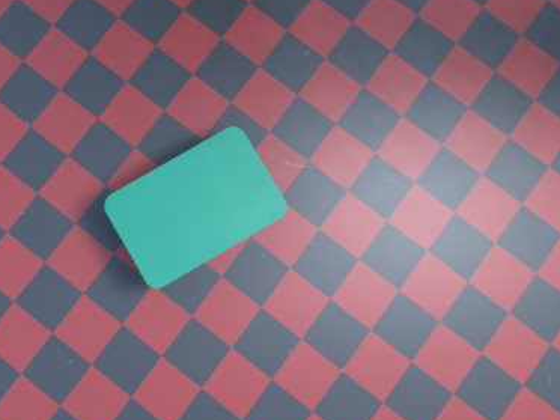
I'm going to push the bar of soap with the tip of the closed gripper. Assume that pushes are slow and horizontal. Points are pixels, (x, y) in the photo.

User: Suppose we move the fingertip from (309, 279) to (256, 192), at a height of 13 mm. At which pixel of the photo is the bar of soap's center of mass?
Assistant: (192, 207)

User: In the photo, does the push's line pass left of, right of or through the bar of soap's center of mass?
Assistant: Right of it

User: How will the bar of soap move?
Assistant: It slides, and turns counterclockwise by about 30° (seen from above).
